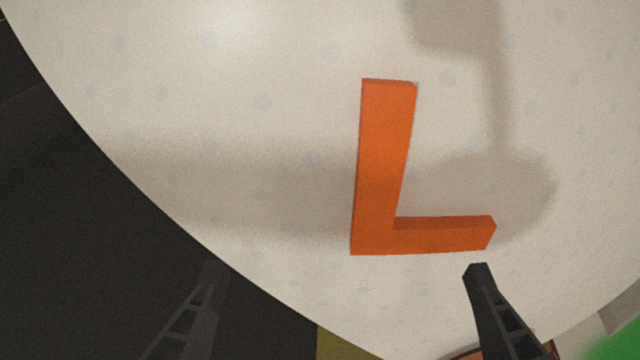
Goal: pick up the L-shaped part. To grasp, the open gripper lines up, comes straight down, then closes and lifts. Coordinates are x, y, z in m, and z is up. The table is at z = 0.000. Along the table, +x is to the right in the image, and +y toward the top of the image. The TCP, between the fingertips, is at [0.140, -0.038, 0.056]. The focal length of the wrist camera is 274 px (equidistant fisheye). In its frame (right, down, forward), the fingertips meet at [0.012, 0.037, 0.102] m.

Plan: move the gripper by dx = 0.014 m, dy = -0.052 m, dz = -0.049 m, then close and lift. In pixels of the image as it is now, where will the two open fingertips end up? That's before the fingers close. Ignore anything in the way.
[287, 259] and [433, 259]

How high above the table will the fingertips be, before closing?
0.007 m

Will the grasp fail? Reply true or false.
true

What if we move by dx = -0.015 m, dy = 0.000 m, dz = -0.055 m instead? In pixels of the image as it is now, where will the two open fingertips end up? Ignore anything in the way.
[231, 188] and [406, 192]

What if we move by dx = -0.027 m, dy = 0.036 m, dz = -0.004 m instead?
[147, 189] and [425, 197]

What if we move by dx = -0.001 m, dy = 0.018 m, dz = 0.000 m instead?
[216, 237] and [479, 240]

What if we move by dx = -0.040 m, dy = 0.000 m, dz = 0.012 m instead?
[139, 278] and [376, 301]

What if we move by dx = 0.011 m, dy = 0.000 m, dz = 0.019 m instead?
[245, 312] and [500, 304]

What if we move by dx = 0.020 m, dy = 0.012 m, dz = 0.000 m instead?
[272, 253] and [512, 248]
